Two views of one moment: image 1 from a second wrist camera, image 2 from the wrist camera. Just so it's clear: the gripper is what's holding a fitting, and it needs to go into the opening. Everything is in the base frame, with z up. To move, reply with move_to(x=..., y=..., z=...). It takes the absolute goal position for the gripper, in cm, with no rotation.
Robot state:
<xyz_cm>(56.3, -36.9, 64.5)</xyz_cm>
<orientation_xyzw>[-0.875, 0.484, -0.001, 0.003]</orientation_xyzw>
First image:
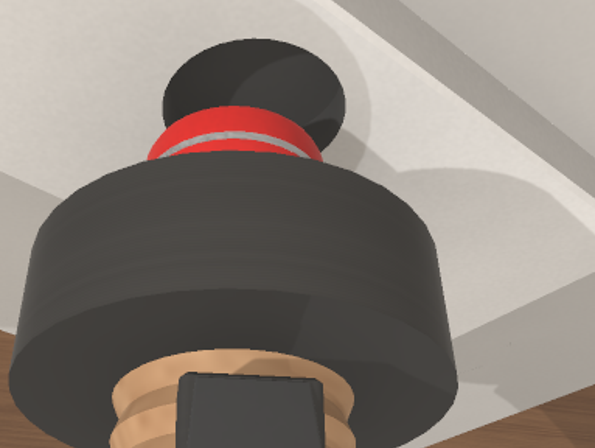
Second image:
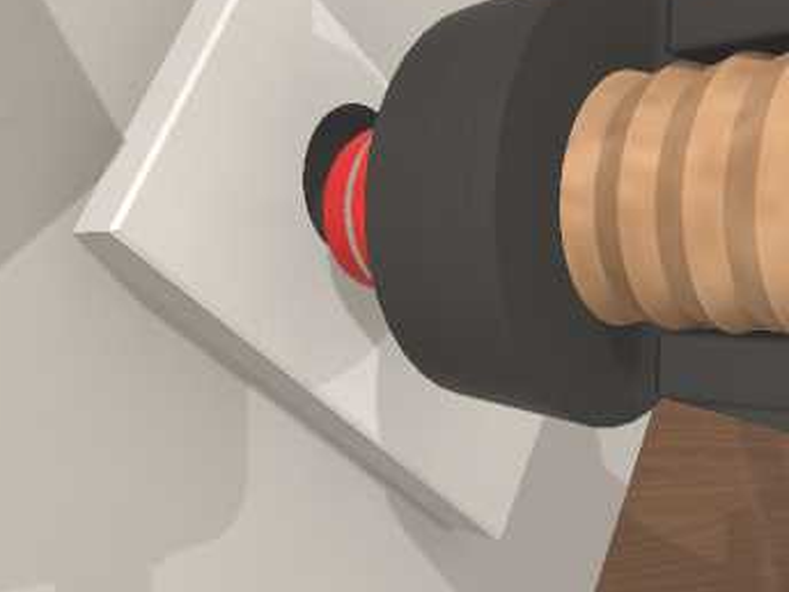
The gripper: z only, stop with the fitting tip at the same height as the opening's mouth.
move_to(x=56.3, y=-36.9, z=64.0)

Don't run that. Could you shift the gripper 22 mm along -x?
move_to(x=54.1, y=-36.9, z=64.5)
